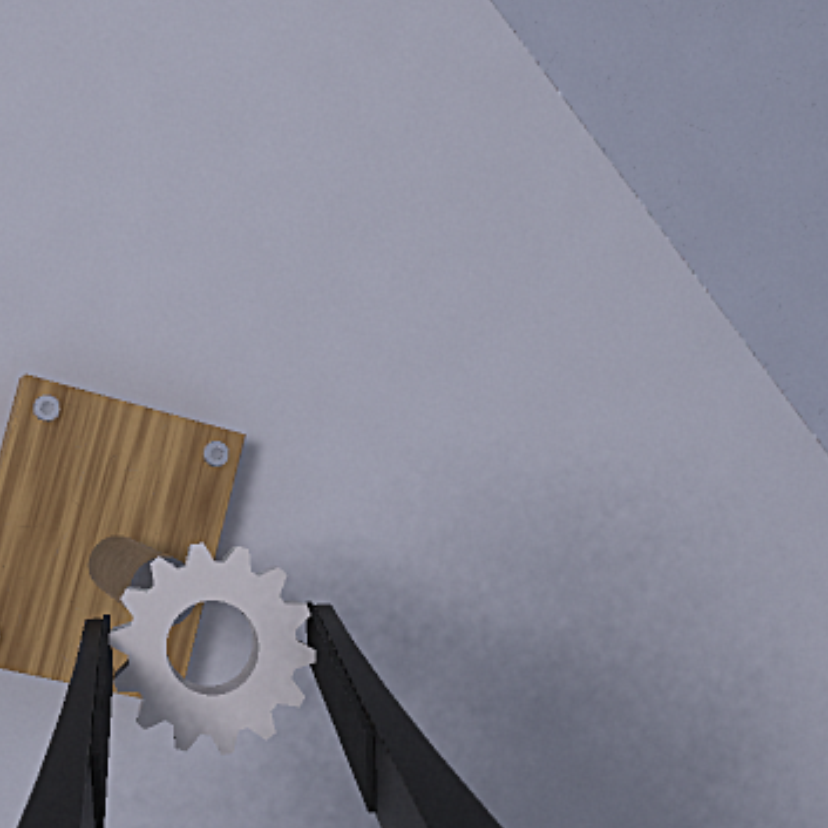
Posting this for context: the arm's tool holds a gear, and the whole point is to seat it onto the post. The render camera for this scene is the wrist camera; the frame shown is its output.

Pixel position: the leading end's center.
[208, 641]
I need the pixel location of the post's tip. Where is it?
[163, 592]
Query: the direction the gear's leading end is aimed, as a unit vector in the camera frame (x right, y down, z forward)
[-0.02, 0.14, 0.99]
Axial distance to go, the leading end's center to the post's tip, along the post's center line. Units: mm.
29 mm
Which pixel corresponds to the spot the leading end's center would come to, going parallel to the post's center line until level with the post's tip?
[162, 610]
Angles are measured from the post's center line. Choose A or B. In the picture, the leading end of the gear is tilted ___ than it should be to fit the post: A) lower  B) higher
A
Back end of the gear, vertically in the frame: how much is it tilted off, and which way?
5.4°, up
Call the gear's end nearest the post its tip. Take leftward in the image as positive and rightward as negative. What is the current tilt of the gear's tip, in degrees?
-12.6°
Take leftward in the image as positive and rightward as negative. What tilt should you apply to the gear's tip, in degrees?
12.6°
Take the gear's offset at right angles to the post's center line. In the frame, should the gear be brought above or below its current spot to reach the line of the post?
Above
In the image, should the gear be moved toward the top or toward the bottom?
Top
